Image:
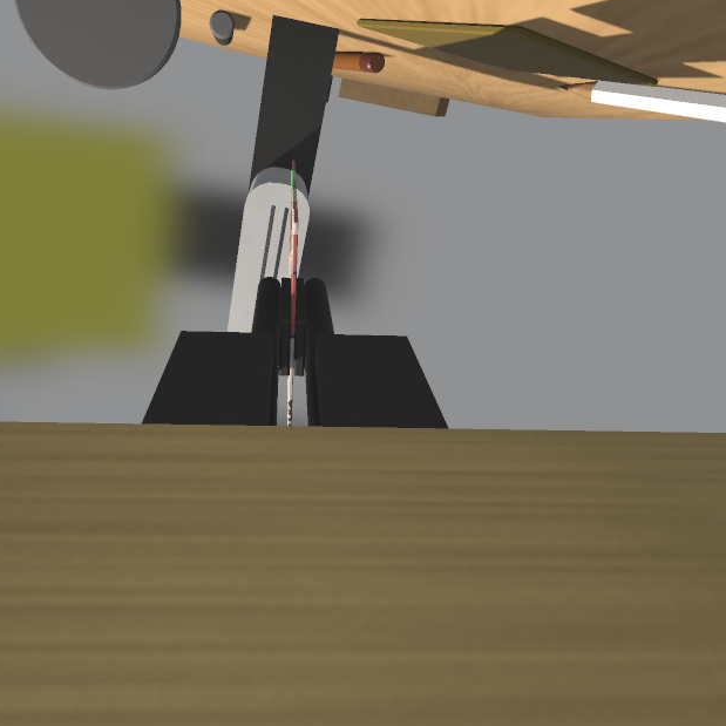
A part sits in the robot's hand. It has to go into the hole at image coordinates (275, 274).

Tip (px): [291, 235]
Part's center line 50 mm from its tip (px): [291, 283]
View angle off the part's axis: 16°
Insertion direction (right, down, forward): [-0.02, -0.41, 0.91]
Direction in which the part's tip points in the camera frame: [-0.02, -0.41, 0.91]
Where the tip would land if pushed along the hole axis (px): [291, 227]
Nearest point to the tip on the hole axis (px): [275, 283]
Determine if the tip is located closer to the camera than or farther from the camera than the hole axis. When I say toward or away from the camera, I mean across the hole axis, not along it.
Closer
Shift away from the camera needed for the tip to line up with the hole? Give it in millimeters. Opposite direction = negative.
19.5
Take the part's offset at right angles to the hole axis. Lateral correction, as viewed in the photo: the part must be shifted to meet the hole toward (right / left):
Left
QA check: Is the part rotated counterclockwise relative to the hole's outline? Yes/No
Yes
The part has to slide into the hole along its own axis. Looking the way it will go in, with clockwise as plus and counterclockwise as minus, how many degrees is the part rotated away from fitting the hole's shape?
-8°
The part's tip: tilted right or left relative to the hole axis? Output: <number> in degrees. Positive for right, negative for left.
0
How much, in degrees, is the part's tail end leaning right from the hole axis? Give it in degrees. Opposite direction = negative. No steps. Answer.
0
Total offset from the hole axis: 20.2 mm
